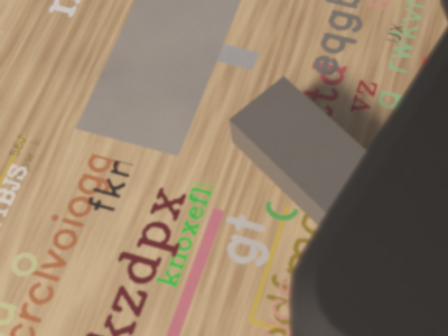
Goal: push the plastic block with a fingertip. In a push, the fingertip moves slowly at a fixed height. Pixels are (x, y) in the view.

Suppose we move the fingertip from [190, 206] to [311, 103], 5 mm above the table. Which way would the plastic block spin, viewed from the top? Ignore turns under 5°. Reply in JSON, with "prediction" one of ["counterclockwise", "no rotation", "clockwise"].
{"prediction": "clockwise"}
